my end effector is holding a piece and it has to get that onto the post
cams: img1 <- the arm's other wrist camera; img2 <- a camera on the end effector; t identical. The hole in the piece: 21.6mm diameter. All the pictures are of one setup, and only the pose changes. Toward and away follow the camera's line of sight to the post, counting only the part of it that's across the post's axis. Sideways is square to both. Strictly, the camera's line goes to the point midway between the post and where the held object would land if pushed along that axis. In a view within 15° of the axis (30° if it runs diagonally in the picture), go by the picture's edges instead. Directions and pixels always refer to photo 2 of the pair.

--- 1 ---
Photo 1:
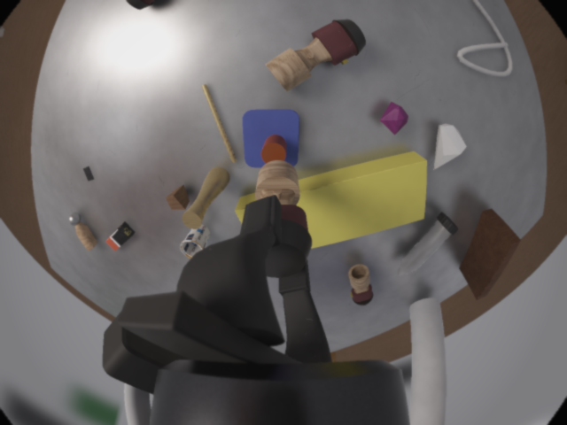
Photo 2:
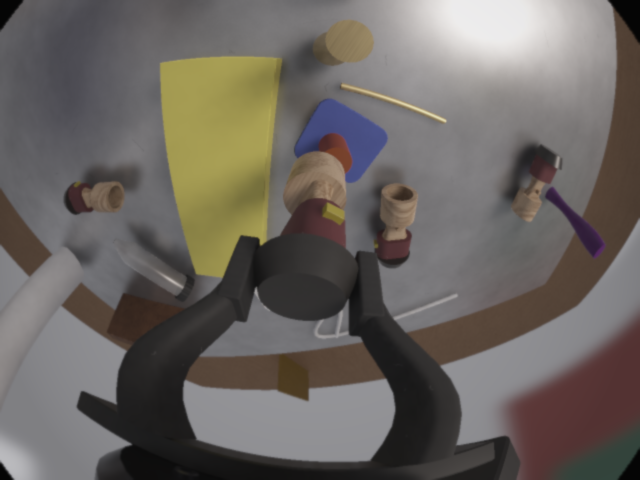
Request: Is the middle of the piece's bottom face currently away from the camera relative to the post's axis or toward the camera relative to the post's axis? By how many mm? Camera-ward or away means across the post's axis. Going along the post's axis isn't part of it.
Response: toward, 3.1 mm
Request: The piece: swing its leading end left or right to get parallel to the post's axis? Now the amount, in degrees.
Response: left, 5°
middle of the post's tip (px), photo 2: (336, 162)
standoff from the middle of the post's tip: 20.4 mm

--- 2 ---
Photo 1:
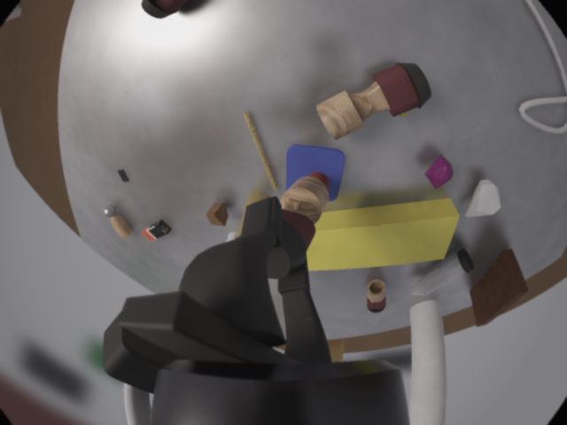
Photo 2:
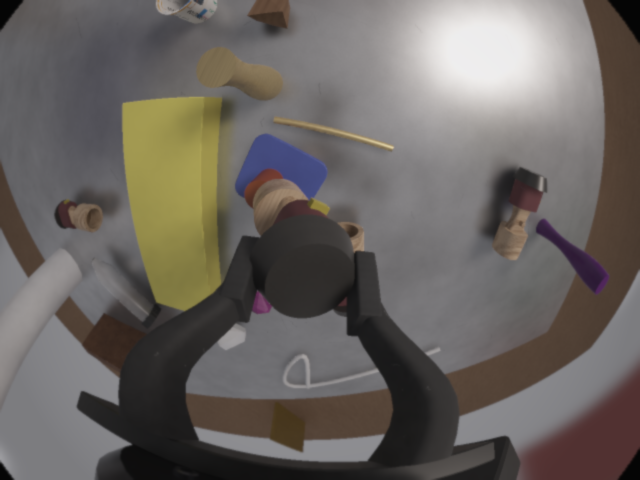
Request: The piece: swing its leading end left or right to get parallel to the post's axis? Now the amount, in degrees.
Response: right, 12°
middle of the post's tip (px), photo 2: (259, 196)
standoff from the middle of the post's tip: 8.2 mm
